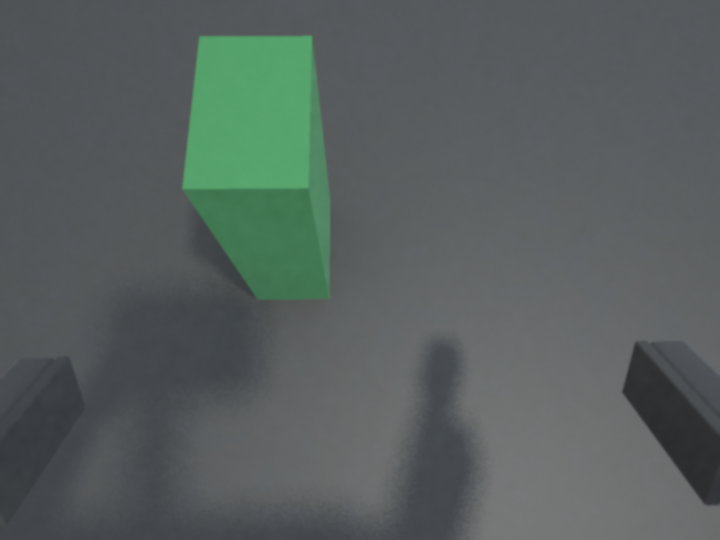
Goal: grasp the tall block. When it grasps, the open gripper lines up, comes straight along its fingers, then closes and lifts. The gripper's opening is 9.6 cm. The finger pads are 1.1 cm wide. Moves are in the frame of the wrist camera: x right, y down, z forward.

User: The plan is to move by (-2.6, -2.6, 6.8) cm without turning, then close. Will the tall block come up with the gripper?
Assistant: Yes
